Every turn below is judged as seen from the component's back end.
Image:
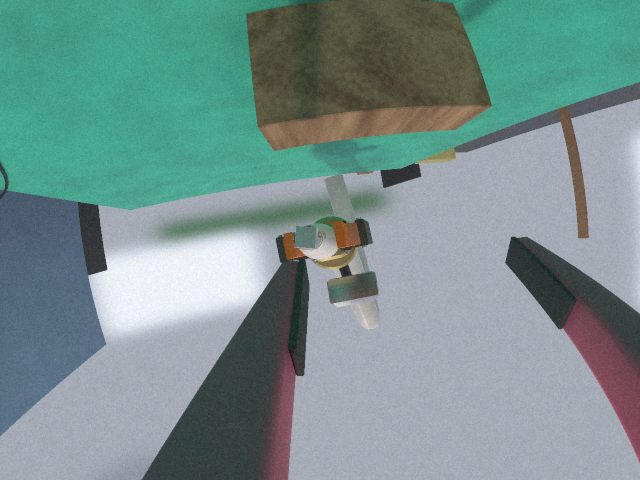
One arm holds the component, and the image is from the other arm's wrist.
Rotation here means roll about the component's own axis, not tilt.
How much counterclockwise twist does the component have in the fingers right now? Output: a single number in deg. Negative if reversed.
16

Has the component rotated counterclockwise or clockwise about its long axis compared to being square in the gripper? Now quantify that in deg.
16 degrees counterclockwise

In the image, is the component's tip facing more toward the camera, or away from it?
toward
